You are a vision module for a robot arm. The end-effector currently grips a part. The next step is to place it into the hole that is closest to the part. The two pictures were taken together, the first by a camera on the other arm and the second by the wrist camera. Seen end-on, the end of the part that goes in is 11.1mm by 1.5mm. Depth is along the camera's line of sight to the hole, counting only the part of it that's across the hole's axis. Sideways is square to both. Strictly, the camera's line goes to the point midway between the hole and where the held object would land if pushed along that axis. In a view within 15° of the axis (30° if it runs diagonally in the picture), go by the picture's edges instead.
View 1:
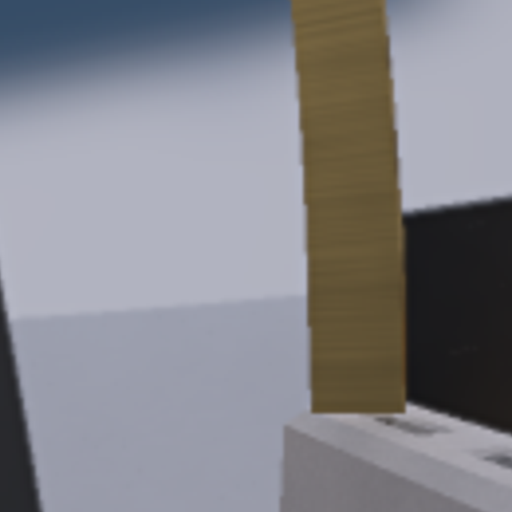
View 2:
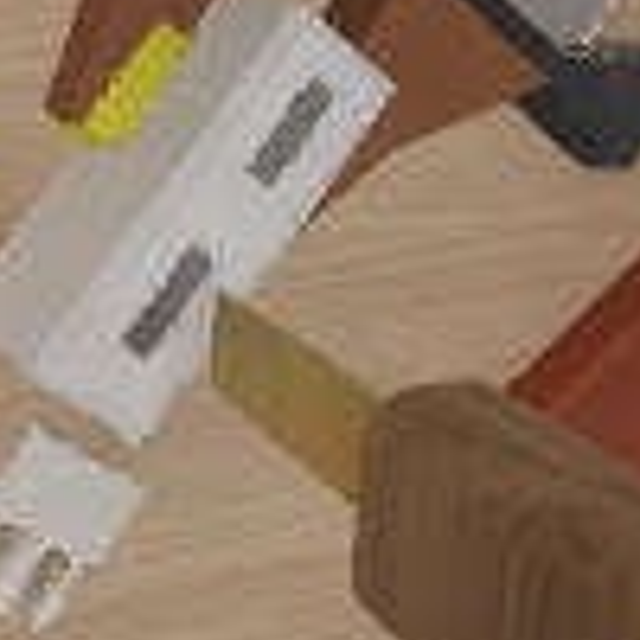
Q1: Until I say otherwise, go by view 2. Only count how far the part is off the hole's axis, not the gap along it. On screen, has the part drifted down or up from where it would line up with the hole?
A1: Down
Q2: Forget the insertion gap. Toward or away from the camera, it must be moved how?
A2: Toward the camera
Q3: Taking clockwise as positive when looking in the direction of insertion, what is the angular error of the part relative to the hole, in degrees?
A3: -40°
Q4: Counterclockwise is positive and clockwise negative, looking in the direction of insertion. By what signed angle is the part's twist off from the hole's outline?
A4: +40°
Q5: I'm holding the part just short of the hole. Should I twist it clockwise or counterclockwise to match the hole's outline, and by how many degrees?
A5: Clockwise, 40 degrees.
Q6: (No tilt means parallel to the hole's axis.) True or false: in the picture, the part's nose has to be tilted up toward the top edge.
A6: False
